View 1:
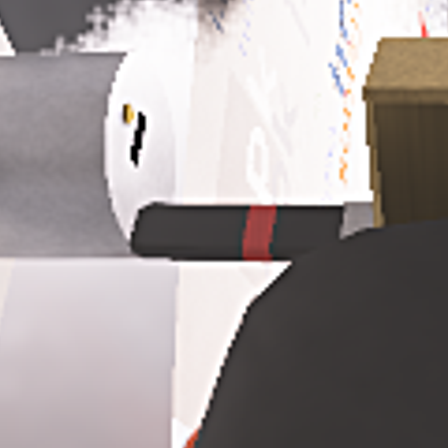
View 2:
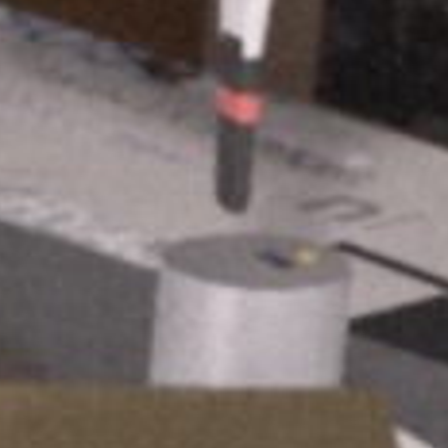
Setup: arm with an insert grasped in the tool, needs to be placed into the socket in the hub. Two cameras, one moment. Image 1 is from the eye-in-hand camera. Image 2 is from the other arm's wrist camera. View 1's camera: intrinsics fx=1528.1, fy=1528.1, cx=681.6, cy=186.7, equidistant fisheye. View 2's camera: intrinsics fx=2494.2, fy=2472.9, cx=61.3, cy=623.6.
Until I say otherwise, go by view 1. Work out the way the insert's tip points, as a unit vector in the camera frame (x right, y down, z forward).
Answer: [-1.00, -0.01, -0.04]
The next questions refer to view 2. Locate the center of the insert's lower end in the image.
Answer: [231, 208]
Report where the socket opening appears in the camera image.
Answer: [275, 260]
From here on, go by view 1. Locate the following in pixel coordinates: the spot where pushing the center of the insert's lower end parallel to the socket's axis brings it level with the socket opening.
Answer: [112, 230]
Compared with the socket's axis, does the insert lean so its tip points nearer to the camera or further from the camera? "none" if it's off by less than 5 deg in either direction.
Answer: none
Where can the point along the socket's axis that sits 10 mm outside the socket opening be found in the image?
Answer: [235, 136]
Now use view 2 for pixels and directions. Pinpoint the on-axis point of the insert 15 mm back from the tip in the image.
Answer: [239, 76]
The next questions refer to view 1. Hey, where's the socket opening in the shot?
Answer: [138, 138]
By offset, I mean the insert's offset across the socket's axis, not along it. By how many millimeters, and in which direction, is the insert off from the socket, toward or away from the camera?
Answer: 7.4 mm toward the camera
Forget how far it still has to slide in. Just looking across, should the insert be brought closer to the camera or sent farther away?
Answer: farther away
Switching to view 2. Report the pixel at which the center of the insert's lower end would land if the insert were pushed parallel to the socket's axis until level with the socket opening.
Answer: [229, 228]
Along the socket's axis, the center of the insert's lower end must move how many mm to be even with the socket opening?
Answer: 2.3 mm
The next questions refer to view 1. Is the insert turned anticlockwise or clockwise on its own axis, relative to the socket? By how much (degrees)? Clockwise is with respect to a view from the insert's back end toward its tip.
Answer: Unclear from this view: probably between 12.0 deg clockwise and 17.0 deg anticlockwise. A closer look or another angle would help.
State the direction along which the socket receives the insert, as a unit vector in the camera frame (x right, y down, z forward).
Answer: [-1.00, 0.01, -0.01]
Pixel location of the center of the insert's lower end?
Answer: [135, 230]
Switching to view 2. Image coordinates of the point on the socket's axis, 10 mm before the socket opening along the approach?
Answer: [285, 170]
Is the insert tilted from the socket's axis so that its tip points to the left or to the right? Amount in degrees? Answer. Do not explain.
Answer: 1.8 deg right
